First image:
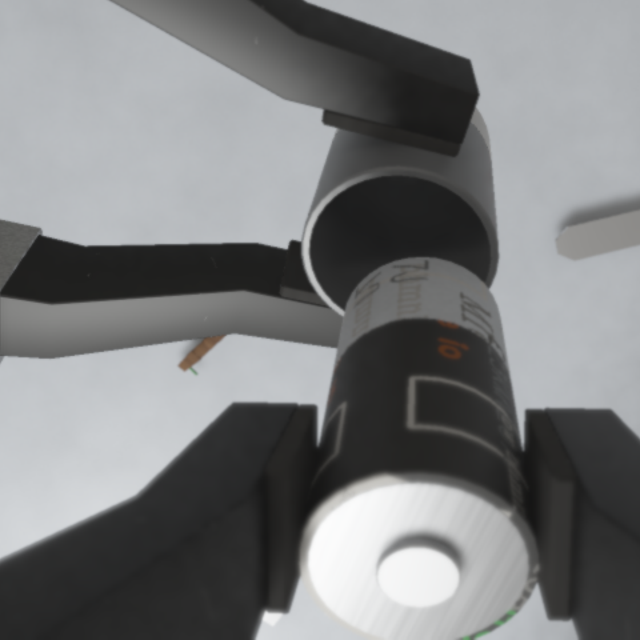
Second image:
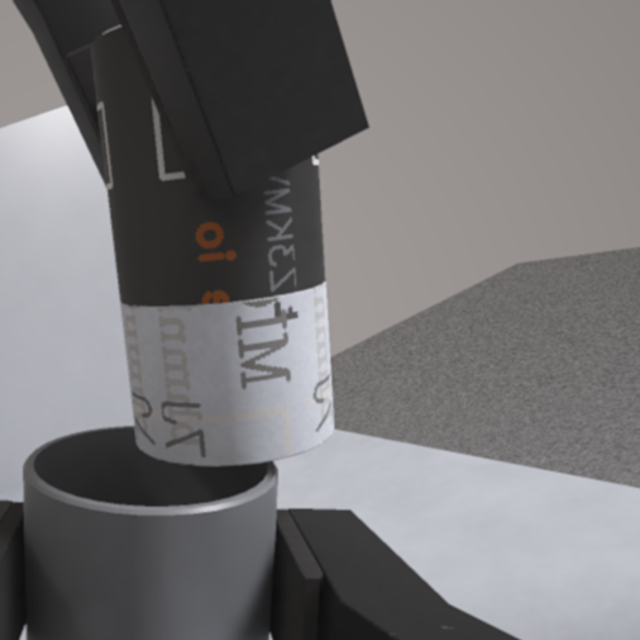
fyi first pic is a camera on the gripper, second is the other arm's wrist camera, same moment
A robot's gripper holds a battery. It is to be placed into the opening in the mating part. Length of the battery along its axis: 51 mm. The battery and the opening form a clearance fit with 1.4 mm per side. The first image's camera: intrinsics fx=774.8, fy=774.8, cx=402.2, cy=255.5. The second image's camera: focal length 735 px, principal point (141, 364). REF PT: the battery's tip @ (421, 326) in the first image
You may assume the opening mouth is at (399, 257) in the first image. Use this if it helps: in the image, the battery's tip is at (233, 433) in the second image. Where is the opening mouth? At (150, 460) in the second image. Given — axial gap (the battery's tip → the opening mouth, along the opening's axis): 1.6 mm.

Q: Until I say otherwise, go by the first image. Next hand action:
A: Tilt the battery's back end 7° away from the camera, pivoting on its leading end. Shift the battery 5 mm left and 12 mm toward the camera. Then guide it straight in.
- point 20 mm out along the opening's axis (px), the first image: (390, 336)
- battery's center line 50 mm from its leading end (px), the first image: (418, 568)
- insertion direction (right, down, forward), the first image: [0.06, -0.54, 0.84]
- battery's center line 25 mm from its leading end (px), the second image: (216, 244)
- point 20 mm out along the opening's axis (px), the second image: (153, 300)
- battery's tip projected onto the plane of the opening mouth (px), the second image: (233, 444)
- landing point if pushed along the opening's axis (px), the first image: (422, 321)
